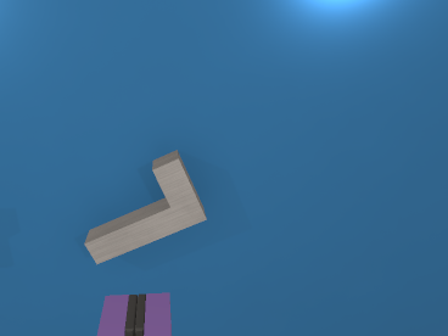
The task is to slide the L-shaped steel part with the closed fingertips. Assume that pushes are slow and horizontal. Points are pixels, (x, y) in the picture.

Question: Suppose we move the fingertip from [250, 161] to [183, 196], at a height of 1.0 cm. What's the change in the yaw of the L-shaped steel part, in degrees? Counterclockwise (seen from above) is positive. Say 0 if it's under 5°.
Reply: 0
